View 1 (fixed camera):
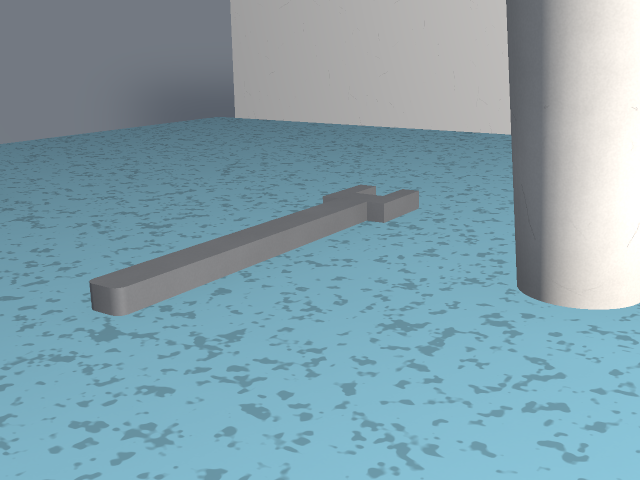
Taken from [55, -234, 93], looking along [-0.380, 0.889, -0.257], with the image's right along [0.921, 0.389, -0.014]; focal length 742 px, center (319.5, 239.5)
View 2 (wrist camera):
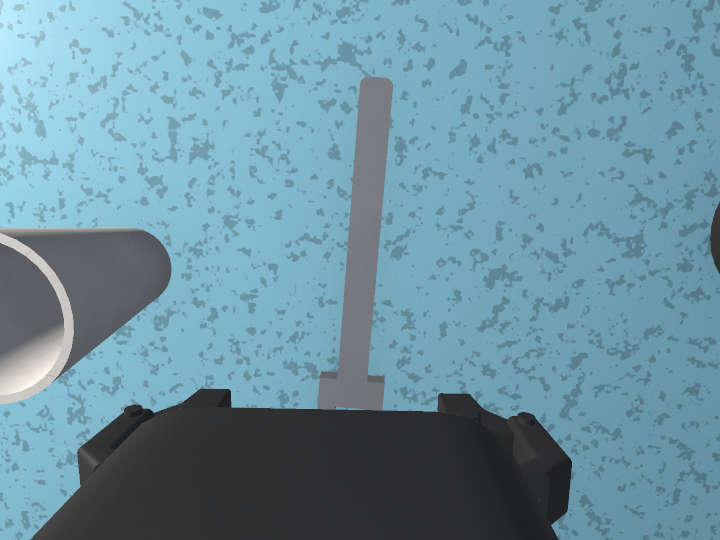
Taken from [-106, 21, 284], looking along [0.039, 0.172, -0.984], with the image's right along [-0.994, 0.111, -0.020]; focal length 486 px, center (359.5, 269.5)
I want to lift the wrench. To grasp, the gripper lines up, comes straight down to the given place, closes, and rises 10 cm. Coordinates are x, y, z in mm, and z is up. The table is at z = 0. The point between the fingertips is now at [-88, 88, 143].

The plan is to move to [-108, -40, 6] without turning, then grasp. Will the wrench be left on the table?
Yes.

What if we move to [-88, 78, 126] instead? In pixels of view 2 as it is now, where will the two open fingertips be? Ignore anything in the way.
[240, 354] and [428, 358]

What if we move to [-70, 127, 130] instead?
[209, 495] and [390, 499]

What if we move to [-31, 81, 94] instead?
[127, 349] and [281, 352]

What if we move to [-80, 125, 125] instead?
[238, 479] and [416, 483]
